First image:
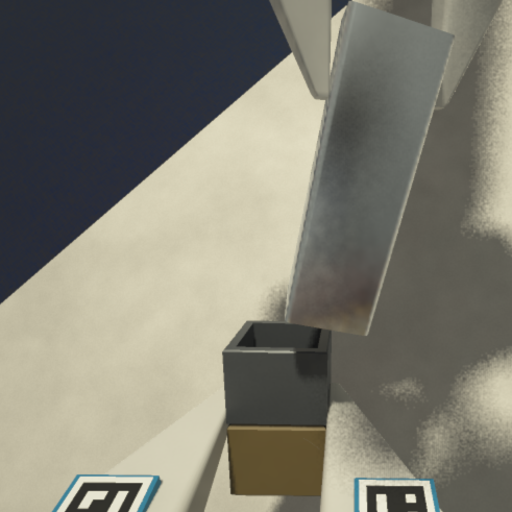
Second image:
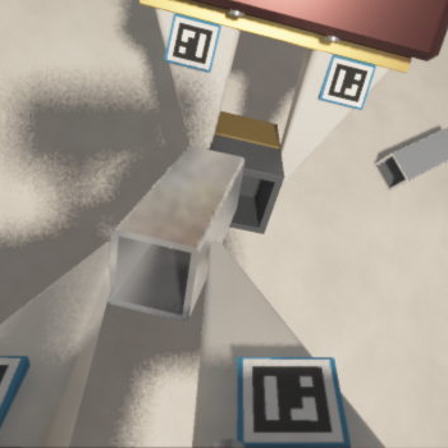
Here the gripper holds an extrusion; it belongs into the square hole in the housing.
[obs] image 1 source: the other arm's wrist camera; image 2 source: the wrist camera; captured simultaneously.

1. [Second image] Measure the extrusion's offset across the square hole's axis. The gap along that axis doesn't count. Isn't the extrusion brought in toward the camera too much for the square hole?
Yes
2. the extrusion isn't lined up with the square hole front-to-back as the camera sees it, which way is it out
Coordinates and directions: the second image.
forward, toward the camera
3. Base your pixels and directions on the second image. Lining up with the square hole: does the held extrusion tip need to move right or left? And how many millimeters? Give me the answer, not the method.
9.9 mm right
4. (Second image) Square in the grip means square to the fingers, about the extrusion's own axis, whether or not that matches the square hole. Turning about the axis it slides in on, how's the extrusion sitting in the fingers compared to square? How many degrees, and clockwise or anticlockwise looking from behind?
9 degrees clockwise
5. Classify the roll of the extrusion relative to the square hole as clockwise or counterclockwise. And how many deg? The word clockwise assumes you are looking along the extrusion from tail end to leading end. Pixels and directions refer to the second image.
6 deg counterclockwise
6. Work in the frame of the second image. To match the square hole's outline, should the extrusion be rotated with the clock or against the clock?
with
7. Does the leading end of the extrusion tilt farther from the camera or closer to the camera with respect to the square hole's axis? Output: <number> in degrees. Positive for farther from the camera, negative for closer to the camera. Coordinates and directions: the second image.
11
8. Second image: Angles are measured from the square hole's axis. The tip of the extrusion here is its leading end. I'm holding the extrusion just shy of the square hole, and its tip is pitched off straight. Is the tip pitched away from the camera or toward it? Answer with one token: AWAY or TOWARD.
AWAY
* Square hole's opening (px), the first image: [282, 334]
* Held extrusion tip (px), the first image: [325, 311]
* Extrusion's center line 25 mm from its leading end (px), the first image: [349, 214]
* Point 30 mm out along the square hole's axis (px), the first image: [280, 228]
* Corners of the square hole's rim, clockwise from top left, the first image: [253, 322], [322, 324], [317, 348], [235, 346]
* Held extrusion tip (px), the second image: [211, 179]
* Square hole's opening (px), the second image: [239, 199]
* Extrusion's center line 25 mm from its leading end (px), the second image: [192, 209]
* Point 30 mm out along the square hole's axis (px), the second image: [238, 252]
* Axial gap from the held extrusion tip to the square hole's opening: 10.8 mm
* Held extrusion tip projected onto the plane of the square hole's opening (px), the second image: [213, 162]
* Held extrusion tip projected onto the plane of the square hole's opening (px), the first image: [325, 351]
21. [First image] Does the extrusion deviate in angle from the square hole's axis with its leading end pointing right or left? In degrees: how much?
11 deg left
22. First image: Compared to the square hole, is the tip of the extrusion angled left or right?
Left.
